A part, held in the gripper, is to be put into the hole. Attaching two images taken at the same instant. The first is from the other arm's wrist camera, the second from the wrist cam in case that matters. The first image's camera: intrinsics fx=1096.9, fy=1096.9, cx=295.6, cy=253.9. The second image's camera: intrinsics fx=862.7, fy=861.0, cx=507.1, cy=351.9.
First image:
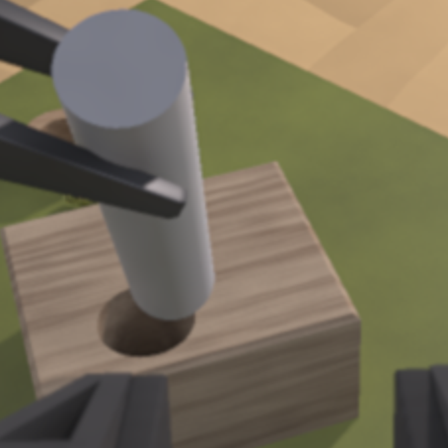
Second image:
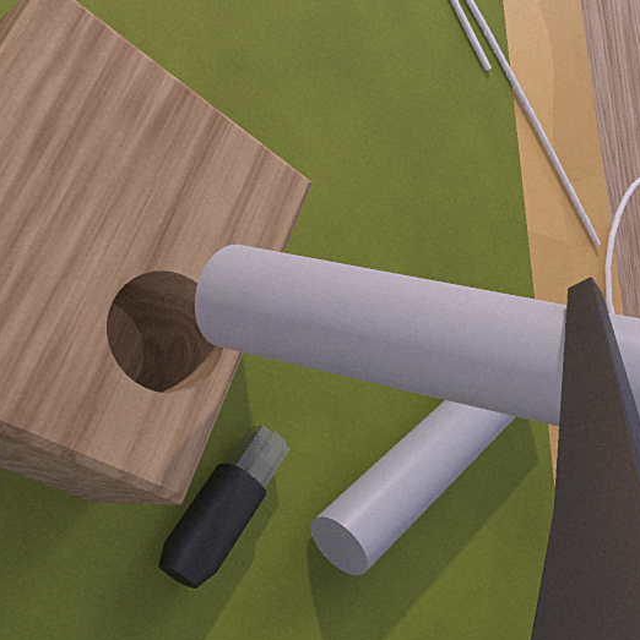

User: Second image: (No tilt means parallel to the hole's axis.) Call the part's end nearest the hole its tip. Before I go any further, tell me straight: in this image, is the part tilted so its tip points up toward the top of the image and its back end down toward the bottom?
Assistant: Yes
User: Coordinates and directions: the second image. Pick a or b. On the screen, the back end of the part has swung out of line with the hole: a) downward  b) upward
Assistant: a
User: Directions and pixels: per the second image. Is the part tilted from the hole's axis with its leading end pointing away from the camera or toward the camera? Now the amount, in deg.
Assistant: Toward, 16°
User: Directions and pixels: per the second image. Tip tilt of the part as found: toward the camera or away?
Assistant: As found, the tip is tilted 16° toward the camera.
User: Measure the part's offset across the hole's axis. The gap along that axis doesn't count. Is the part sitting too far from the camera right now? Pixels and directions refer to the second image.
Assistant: Yes
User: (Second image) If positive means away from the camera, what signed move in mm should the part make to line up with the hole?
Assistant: -7.7 mm
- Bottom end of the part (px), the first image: [171, 279]
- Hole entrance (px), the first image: [146, 319]
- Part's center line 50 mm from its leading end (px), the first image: [154, 210]
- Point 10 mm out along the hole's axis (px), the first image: [141, 295]
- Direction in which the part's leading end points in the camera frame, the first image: [-0.03, 0.33, 0.94]
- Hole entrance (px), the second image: [168, 331]
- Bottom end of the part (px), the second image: [231, 296]
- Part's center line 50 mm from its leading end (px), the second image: [435, 339]
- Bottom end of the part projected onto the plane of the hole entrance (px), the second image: [193, 306]
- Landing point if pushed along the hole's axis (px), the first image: [177, 319]
